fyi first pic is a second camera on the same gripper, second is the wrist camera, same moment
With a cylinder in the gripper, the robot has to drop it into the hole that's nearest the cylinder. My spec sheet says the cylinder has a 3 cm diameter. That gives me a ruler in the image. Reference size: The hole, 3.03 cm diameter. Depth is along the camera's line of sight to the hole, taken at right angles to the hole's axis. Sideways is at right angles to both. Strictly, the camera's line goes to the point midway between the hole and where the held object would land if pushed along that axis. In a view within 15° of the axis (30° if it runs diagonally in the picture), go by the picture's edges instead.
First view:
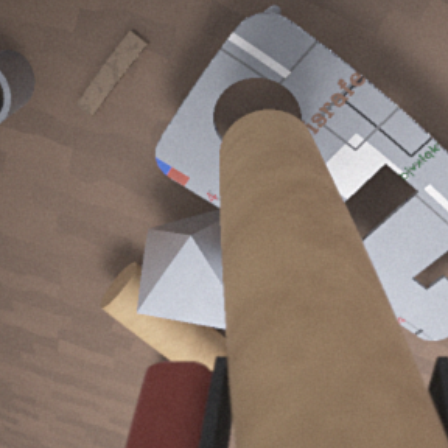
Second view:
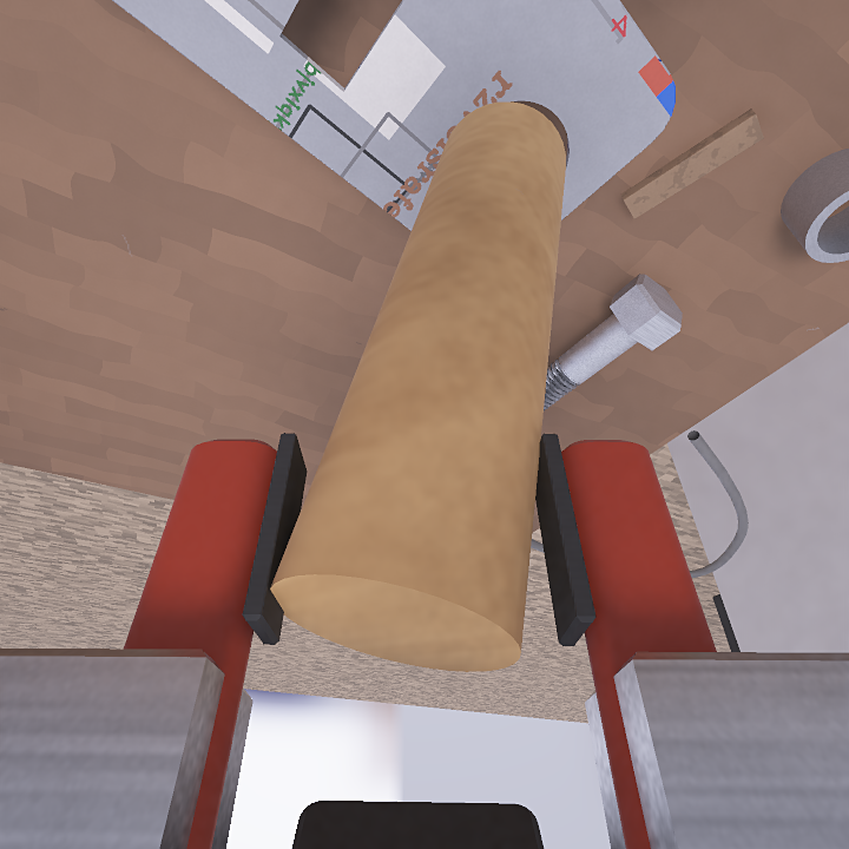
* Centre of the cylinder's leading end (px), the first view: (267, 154)
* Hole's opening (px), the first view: (256, 119)
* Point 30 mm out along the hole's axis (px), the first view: (242, 154)
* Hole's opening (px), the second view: (512, 162)
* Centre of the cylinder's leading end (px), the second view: (502, 169)
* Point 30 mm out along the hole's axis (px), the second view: (525, 223)
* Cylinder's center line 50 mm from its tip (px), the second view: (471, 298)
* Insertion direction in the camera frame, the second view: [0.01, -0.80, 0.61]
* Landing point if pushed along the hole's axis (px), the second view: (496, 138)
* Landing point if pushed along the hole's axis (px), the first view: (273, 134)
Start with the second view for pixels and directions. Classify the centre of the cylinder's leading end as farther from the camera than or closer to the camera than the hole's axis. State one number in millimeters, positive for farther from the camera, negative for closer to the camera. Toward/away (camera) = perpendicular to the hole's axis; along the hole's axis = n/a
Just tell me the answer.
-7.5
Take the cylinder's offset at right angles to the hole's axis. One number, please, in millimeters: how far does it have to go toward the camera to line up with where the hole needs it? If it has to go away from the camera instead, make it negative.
-7.5 mm
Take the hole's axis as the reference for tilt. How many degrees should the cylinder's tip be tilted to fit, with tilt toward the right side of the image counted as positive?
-11.4°
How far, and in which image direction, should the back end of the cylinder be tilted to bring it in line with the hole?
11.4° to the right
